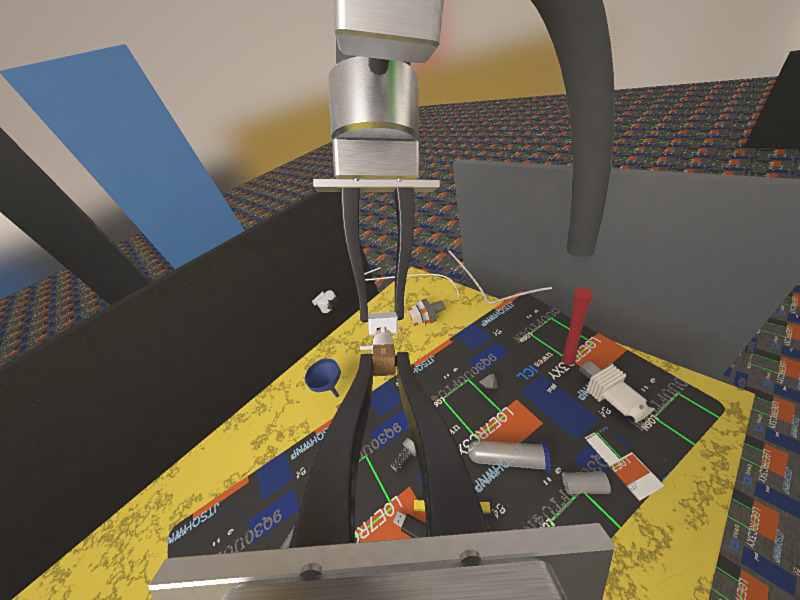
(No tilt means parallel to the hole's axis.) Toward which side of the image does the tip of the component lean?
Right

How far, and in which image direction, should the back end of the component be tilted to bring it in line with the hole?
5° to the right

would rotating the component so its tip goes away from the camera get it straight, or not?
no

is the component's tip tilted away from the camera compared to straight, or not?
yes

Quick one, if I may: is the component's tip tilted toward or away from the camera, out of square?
Away

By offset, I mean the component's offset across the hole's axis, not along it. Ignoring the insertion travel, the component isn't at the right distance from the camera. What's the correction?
Move it farther from the camera.
